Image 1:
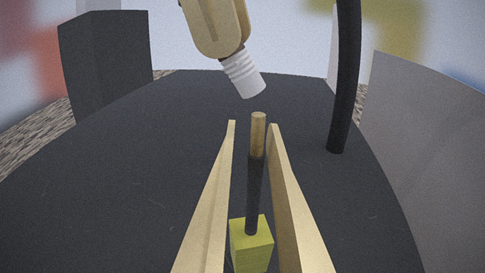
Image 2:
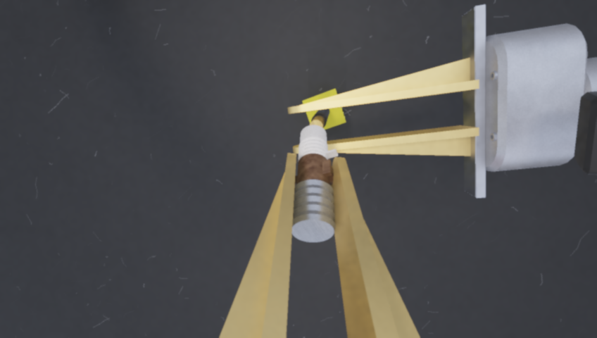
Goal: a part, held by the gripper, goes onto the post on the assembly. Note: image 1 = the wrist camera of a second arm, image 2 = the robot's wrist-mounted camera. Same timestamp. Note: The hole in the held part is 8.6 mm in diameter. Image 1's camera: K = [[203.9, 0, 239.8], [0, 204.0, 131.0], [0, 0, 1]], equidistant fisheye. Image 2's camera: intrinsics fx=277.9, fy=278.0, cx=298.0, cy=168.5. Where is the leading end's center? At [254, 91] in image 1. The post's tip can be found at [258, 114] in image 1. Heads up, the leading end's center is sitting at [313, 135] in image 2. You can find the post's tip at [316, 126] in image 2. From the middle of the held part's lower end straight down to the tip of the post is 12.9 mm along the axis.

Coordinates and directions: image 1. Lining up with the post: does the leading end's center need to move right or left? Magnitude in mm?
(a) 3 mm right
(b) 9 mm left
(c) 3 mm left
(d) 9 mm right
a
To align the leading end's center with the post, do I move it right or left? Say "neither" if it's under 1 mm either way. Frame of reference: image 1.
Right
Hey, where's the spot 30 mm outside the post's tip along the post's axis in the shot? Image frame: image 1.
[261, 60]
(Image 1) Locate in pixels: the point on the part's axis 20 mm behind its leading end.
[235, 59]
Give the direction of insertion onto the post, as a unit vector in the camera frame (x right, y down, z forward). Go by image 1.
[-0.01, 0.88, 0.48]
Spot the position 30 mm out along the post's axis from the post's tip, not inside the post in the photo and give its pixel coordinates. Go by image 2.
[311, 134]
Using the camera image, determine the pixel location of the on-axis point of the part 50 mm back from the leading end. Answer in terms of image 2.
[312, 208]
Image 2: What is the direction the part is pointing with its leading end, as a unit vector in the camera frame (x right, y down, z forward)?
[0.04, -0.72, 0.69]
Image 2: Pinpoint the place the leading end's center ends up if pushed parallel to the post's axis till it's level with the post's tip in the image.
[315, 131]
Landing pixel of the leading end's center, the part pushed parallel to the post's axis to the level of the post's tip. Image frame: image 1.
[253, 113]
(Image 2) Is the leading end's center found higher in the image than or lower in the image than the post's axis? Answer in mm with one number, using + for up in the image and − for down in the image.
-3
